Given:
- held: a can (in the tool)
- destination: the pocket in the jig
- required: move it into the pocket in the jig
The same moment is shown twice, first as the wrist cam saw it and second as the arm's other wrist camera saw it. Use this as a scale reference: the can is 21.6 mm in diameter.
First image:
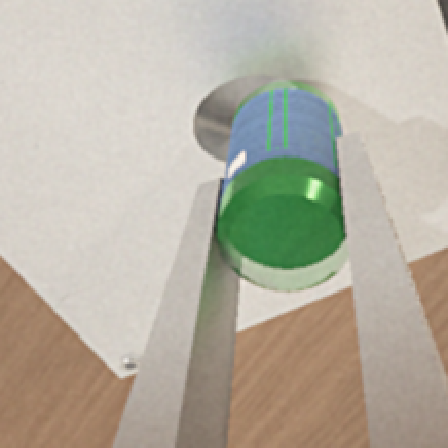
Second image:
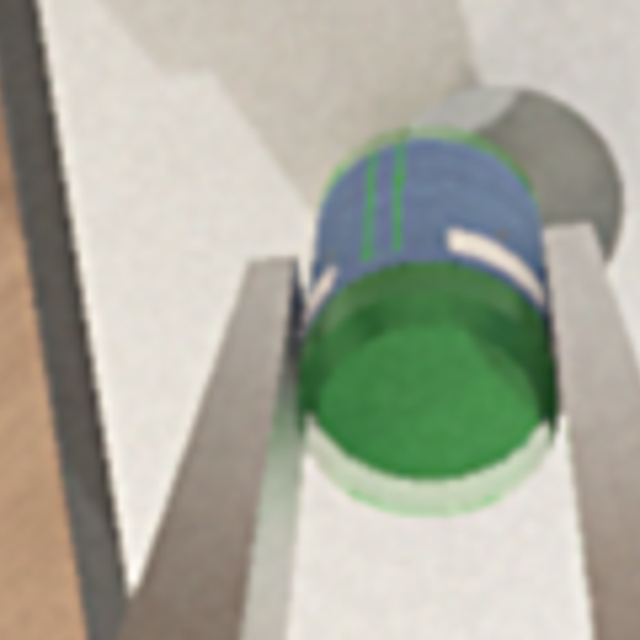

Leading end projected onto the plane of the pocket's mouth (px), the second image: x=433, y=207
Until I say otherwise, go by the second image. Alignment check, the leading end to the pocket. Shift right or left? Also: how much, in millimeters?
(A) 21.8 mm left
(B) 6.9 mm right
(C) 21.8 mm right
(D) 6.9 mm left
B
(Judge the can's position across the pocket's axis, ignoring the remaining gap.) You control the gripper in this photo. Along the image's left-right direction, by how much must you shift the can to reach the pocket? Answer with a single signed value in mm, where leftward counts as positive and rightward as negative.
-6.9 mm
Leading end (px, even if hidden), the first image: x=287, y=125
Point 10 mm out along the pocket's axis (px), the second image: x=494, y=227
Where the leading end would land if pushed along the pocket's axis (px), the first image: x=283, y=110
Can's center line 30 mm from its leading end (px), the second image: x=428, y=382
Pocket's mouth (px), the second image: x=502, y=205
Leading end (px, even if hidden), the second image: x=428, y=217
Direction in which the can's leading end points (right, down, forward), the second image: [0.00, -0.43, 0.90]
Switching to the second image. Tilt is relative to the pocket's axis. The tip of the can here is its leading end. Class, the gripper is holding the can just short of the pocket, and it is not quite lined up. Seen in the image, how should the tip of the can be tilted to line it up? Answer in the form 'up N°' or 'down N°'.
down 14.9°
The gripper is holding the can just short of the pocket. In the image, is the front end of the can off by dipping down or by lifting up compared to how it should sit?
up
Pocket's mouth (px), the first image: x=251, y=121
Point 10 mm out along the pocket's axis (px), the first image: x=258, y=156
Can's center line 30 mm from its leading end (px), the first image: x=286, y=219
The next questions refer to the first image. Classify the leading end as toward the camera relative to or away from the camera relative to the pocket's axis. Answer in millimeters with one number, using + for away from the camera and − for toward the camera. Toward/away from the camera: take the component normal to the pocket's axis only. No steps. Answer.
-1.0
